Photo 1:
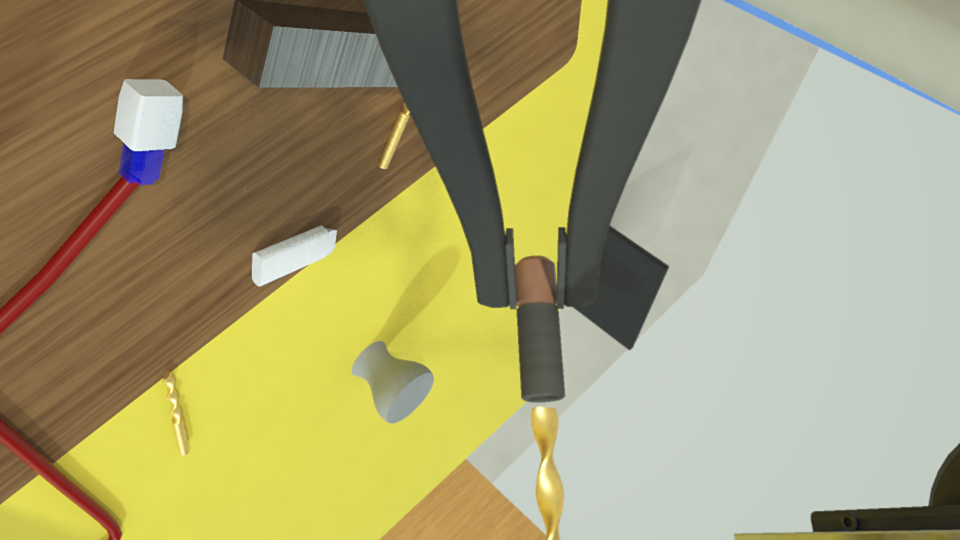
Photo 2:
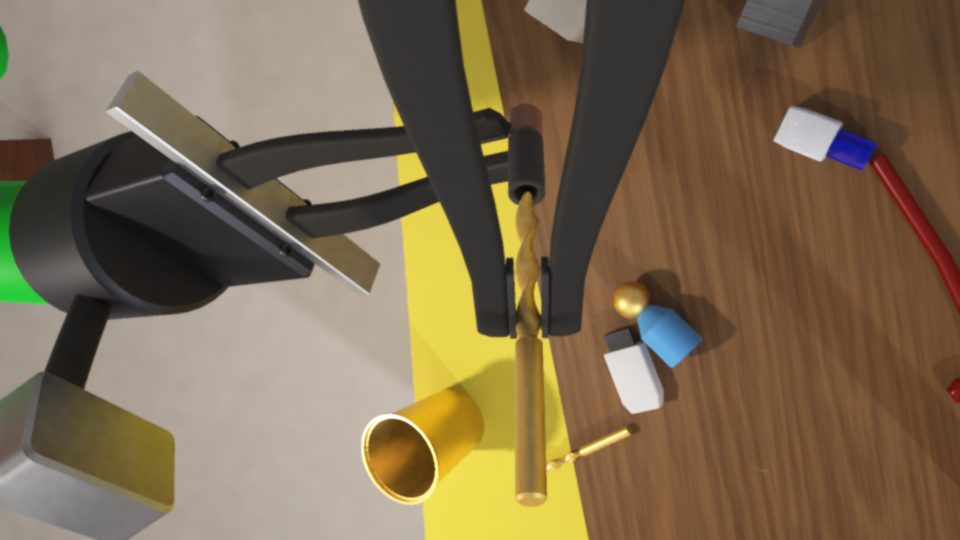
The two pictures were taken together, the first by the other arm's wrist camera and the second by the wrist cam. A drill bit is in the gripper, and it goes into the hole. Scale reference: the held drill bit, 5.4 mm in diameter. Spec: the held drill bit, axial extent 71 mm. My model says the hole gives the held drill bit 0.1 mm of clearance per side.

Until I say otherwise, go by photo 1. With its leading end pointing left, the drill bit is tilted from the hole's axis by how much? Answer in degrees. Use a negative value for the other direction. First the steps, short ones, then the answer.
Leading end at (543, 408)
20 mm back along its center line: (551, 515)
If it were straight, that would be at (551, 515)
The difference has a component of 0.3 px right
At about 5.33 px/mm, that's 0.3 / 5.33 = 0.1 mm
Its back end leans asin(0.1 / 20) = 0° that way
So: 0
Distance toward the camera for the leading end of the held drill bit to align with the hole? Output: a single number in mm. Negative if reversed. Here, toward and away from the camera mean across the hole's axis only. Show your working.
Photo 1: leading end at (543, 408), hole at (543, 399)
Photo 2: leading end at (527, 200), hole at (526, 194)
Let g be the gap along the axis, d the offset away from photo 1's camera, and s the offset to the right in photo 1
s ≈ 0.0 mm
In photo 1 it looks 1.8 mm out along the axis: 0.99 g + 0.17 d = 1.8
In photo 2 it looks 0.1 mm across the axis (right is positive): 0.86 d - 0.51 s = 0.1
Solving: g = 1.8 mm, d = 0.1 mm
So: 0.1
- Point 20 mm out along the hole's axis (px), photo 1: (550, 505)
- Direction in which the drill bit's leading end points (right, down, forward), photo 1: [-0.04, -0.93, 0.36]
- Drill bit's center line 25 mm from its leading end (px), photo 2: (528, 285)
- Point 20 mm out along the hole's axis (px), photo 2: (527, 260)
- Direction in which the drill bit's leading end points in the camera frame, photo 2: [0.03, -0.76, 0.65]
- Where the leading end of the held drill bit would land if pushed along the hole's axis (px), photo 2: (526, 194)
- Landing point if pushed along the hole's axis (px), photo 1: (543, 399)
